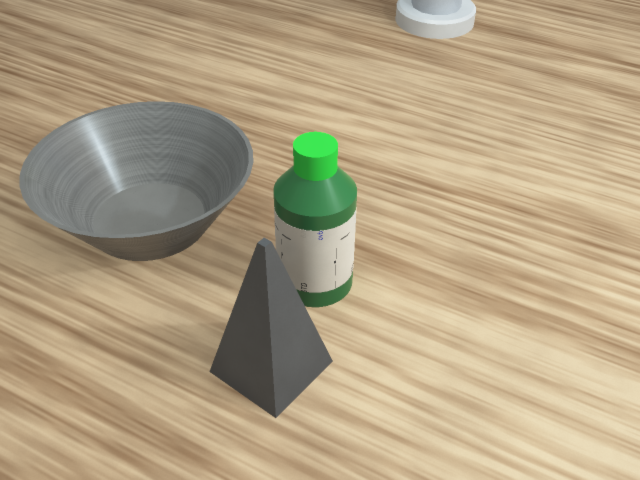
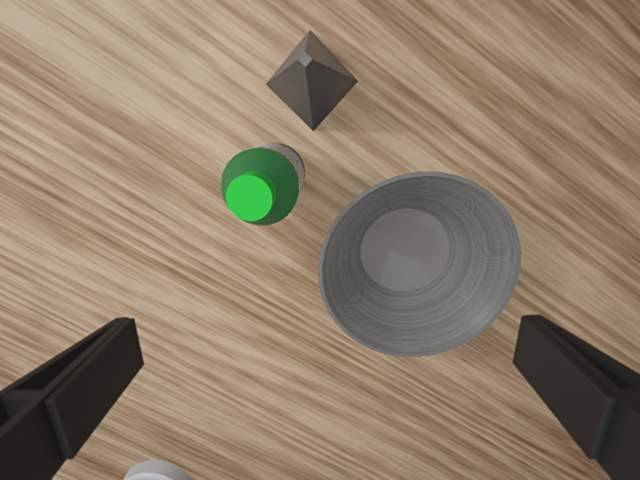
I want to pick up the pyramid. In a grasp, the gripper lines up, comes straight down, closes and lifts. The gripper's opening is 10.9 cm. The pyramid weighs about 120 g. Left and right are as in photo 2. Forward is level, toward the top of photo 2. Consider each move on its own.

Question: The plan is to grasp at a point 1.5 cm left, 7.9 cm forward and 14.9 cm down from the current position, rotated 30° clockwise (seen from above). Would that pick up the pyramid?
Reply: No.

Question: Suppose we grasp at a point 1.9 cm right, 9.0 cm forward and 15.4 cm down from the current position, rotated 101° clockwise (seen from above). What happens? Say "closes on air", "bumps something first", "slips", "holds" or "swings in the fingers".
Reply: closes on air

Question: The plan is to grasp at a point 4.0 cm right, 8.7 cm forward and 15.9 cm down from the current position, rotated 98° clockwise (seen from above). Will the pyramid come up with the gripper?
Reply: No

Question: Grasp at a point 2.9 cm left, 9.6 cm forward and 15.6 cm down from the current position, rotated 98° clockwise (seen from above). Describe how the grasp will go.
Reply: A finger hits the bottle on the way in.

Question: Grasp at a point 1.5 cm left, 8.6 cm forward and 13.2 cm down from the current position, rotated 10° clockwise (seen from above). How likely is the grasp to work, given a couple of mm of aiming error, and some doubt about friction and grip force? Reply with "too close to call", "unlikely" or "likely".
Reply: too close to call
